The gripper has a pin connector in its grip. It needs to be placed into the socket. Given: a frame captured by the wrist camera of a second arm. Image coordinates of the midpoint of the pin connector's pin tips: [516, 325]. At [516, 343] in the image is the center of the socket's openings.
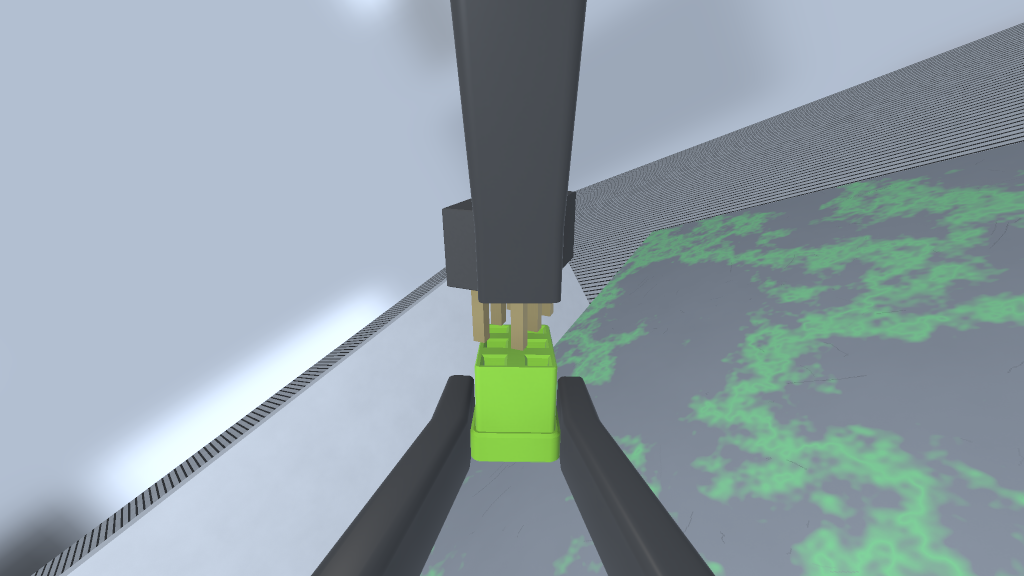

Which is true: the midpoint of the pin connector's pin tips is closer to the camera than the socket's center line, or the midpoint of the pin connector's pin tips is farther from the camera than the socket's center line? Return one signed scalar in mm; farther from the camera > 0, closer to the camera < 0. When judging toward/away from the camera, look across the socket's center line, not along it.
7
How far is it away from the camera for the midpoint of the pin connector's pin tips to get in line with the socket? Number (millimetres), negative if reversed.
-7
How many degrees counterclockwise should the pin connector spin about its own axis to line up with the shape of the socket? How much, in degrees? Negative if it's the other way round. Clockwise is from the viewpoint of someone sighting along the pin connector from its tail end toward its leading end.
22.3
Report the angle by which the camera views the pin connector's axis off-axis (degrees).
63.5
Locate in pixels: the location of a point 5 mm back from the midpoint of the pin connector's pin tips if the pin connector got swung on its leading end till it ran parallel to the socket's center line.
[516, 310]
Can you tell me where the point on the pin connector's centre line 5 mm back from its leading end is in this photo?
[515, 311]
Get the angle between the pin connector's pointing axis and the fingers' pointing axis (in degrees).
0.0
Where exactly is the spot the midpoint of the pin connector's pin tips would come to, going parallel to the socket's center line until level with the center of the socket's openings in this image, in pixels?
[516, 334]
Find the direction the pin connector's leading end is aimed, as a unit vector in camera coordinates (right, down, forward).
[0.01, 0.93, 0.37]
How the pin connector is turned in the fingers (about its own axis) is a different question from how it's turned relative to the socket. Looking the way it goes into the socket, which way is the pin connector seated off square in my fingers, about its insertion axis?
Clockwise
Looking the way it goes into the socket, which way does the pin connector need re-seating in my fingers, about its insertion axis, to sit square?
Counterclockwise
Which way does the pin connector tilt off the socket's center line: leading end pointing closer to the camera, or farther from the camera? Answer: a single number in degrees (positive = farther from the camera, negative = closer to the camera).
6.6
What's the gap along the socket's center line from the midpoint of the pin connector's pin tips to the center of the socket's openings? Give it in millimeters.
3 mm
